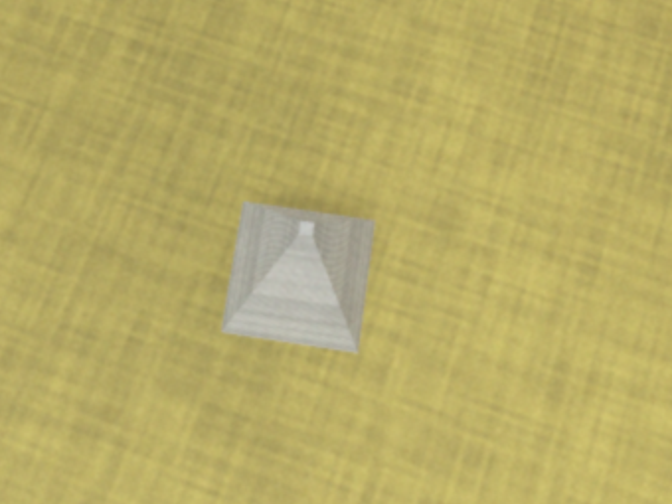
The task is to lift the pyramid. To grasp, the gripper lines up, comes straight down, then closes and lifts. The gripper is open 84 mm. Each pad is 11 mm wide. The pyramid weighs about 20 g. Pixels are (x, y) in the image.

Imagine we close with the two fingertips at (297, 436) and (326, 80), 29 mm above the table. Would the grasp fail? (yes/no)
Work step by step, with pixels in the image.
Way in: clear.
The fingers overlap it by 18 mm from their tips.
Width at the pads: 14 mm
Once gripped, the pads press on it about 20° from head-on.
Weight: about 20 g
Center of mass: (301, 264), 2 mm horizontally from the middle of where it's gripped
The pads can hold that.
Answer: no
